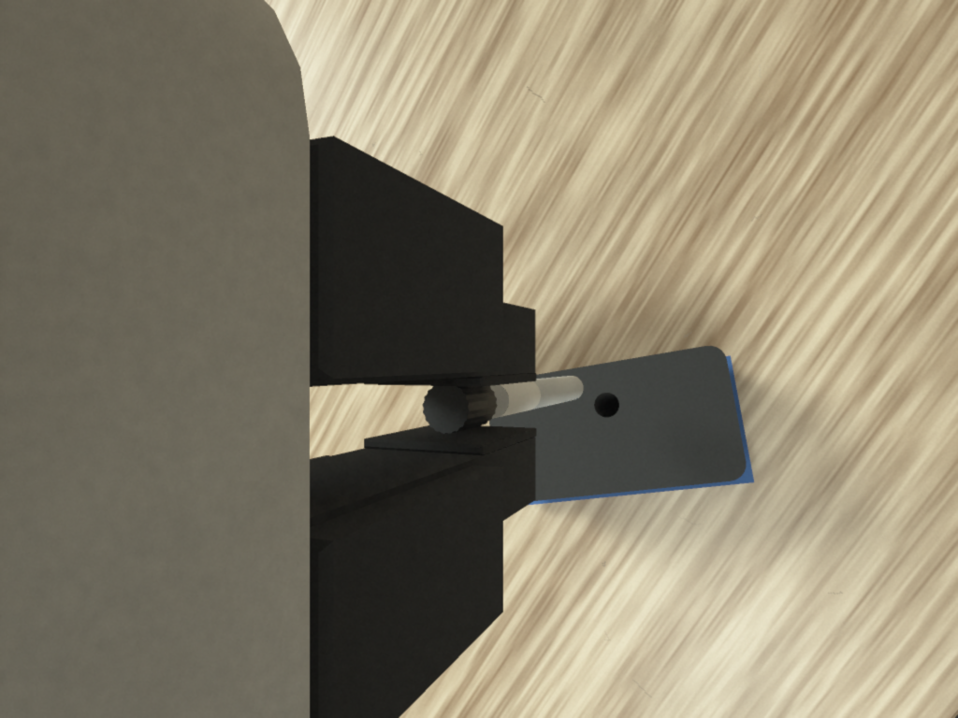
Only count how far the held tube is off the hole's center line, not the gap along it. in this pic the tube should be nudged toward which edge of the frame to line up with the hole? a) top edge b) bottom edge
b
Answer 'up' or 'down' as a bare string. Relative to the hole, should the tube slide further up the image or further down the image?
down
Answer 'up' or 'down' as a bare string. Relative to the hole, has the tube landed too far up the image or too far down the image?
up
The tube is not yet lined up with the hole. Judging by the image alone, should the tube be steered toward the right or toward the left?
Toward the right
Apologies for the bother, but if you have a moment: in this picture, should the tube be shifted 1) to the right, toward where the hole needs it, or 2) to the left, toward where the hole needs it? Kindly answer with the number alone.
1
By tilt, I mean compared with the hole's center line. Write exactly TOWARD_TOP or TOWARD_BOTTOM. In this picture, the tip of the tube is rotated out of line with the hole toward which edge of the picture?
TOWARD_TOP
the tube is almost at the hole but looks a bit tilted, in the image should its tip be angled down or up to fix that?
its tip should be angled down.
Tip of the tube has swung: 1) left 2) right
2
